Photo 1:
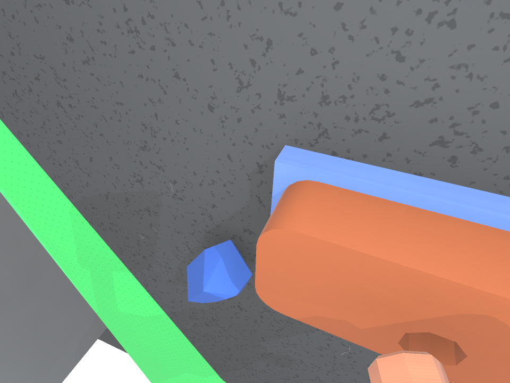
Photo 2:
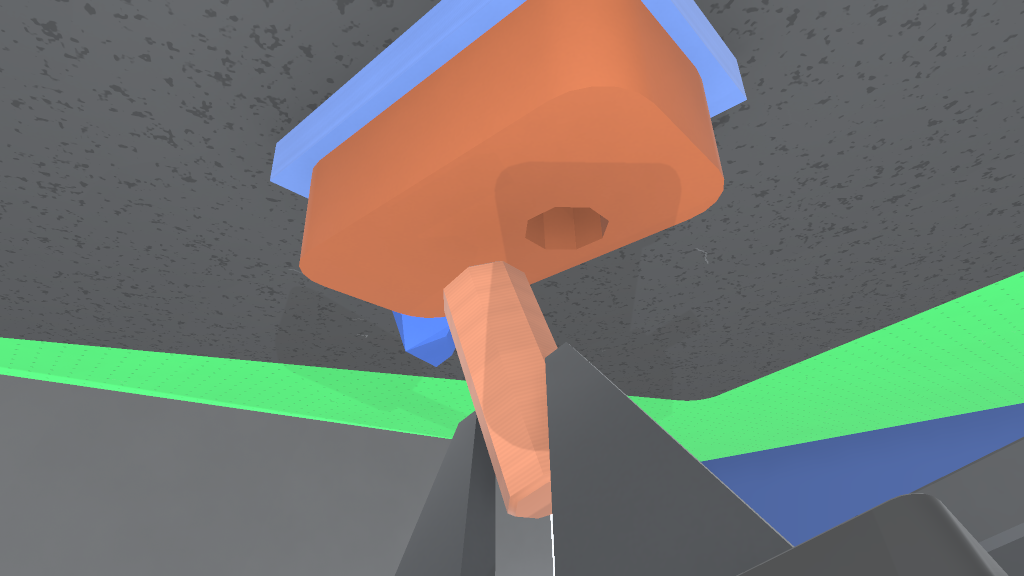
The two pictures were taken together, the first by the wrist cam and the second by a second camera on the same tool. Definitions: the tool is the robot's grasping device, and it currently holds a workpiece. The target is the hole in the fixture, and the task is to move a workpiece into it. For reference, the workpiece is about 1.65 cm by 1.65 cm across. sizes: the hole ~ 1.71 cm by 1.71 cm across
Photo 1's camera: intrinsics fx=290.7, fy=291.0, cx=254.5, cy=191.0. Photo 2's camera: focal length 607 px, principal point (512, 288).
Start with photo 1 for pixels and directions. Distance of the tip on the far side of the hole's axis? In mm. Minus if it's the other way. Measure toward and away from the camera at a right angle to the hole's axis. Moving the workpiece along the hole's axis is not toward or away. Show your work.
Photo 1: tip at (402, 362), hole at (430, 349)
Photo 2: tip at (482, 288), hole at (566, 229)
Let g be the gap along the axis, d the offset away from photo 1's camera, and s the offset to the right in photo 1
s ≈ -7.1 mm
In photo 1 it looks 4.4 mm out along the axis: 0.87 g + 0.49 d + 0.02 s = 4.4
In photo 2 it looks -17.5 mm across the axis (right is positive): 0.81 d + 0.58 s = -17.5
Solving: g = 14.5 mm, d = -16.5 mm
Final answer: -16.5

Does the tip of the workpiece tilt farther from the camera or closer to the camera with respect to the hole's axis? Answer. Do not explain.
Closer

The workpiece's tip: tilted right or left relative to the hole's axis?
Left

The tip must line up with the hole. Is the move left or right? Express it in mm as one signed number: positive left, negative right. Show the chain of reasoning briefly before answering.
Tip at (402, 362), hole at (430, 349)
Gap along the axis ≈ 14.3 mm
Pushed straight in, it lands at (403, 313)
Its miss has a component of 27.3 px left
Scale that way ≈ 3.86 px/mm
Offset = 27.3 / 3.86 = 7.1 mm
Final answer: -7.1
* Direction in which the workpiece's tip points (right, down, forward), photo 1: [0.04, -0.66, 0.75]
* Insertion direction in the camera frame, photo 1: [0.39, -0.59, 0.71]
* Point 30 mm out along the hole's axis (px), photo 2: (576, 363)
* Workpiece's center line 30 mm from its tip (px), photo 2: (531, 418)
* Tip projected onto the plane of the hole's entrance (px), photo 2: (482, 227)

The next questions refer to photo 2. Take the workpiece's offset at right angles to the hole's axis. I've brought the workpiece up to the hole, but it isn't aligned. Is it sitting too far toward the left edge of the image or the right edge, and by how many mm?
The left edge, 17.8 mm

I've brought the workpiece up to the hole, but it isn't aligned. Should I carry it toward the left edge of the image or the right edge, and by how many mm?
The right edge, 17.8 mm

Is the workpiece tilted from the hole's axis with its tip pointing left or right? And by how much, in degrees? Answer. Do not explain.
Left, 17°

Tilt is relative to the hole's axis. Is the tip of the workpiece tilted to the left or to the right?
The tip is tilted to the left.

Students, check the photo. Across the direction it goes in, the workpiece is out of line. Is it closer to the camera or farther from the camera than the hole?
Closer
